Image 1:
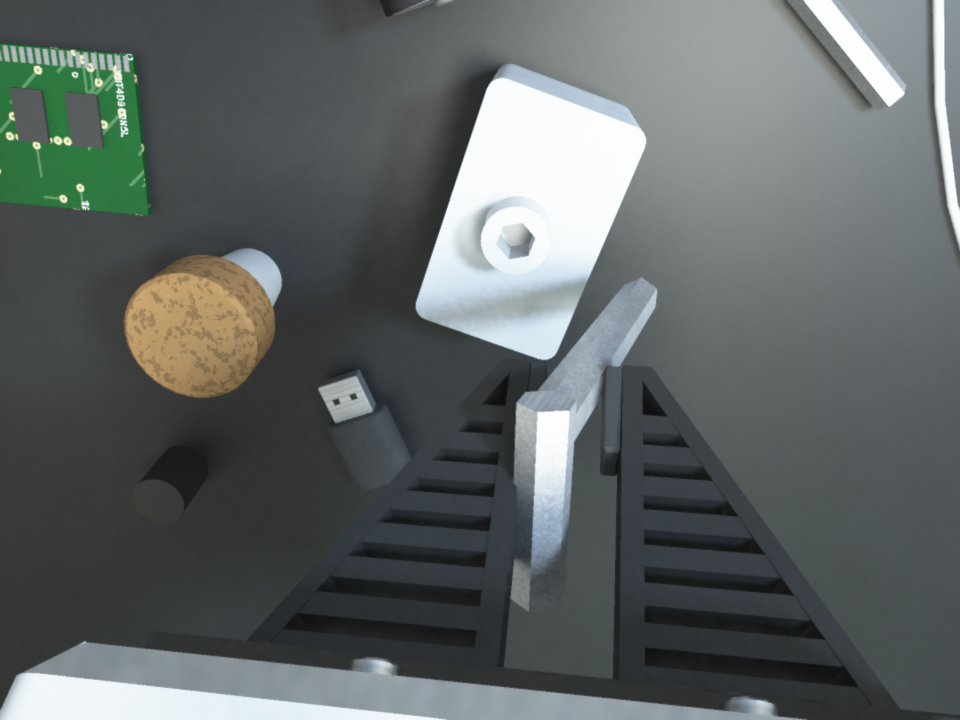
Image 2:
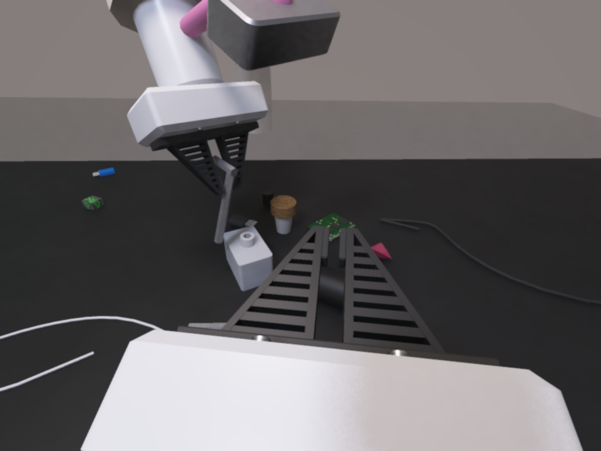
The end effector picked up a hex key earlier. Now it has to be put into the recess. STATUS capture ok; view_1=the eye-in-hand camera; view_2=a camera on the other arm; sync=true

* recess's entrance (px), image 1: [515, 241]
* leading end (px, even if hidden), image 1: [640, 295]
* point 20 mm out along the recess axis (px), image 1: [511, 272]
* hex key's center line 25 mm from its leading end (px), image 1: [616, 328]
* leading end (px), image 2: [218, 241]
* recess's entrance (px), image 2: [247, 235]
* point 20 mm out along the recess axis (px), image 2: [245, 218]
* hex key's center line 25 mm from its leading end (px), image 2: [222, 218]
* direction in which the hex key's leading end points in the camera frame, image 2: [-0.28, 0.85, 0.44]
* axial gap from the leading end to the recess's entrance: 1.1 mm
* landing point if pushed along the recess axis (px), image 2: [218, 242]
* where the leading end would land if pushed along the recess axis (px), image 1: [639, 293]

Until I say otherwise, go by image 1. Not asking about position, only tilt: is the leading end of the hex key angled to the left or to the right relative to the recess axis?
right

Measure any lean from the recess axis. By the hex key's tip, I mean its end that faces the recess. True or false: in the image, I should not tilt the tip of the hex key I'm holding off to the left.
False

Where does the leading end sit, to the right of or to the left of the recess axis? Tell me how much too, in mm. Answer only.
24.2 mm right

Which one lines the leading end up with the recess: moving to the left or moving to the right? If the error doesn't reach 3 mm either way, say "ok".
left

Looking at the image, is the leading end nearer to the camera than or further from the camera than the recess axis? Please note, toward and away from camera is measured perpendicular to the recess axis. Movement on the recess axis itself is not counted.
further

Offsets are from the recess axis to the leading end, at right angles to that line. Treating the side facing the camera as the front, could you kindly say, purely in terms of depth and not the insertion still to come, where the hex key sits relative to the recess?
Behind it

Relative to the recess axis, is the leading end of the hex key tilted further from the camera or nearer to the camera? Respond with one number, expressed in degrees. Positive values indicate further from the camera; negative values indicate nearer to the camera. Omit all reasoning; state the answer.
7.7

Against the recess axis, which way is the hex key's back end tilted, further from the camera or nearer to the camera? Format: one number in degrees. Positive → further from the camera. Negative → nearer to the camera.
-7.7

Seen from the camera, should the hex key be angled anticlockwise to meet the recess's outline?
No

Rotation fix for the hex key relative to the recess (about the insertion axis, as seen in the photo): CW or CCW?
CW

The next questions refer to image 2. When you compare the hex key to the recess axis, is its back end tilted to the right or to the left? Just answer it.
right

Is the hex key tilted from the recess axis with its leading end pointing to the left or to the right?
left
